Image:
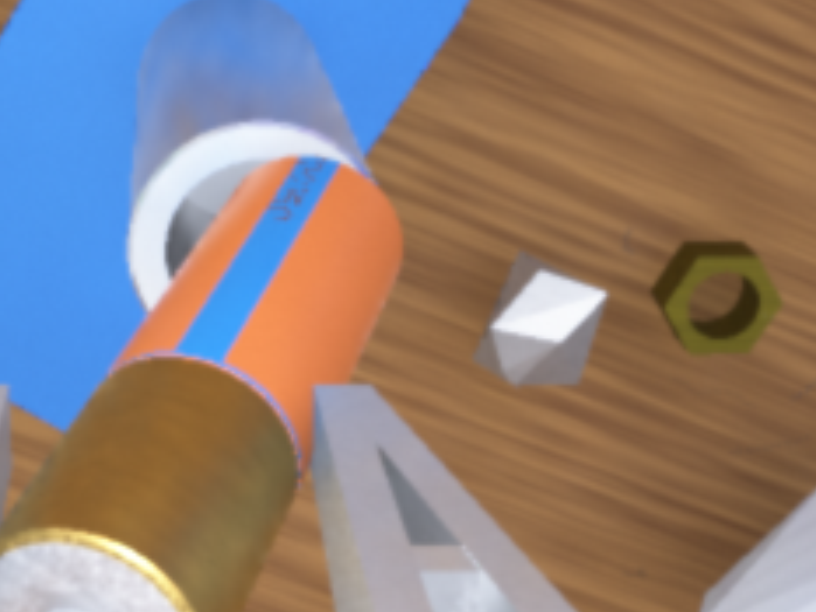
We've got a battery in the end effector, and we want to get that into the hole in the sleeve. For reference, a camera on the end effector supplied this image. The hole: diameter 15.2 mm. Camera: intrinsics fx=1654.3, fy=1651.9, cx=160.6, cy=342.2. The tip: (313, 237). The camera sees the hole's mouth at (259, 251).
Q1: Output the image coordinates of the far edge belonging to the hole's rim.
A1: (280, 337)
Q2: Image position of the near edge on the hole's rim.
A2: (238, 162)
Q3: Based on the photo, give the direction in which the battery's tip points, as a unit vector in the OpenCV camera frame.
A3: [0.32, -0.49, 0.81]
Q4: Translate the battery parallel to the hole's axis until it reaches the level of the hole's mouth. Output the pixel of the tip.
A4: (310, 228)
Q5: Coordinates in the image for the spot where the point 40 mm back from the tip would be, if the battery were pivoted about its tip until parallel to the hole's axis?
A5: (375, 451)
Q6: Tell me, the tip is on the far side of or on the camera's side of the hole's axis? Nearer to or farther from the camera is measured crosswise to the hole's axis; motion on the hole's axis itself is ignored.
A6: Camera's side
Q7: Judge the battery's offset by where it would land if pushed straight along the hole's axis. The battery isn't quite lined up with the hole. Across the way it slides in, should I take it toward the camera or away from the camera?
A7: away
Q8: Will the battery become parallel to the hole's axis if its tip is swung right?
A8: No
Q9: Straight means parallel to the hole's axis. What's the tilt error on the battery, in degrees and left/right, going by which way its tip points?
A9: 20.8° right
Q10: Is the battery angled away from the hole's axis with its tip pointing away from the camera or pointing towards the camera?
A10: Towards
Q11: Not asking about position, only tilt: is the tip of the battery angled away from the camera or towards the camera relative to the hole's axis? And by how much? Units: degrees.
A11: Towards, 4.9 deg
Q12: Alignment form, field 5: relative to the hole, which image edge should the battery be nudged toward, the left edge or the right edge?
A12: Left edge
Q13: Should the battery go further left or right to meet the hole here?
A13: left
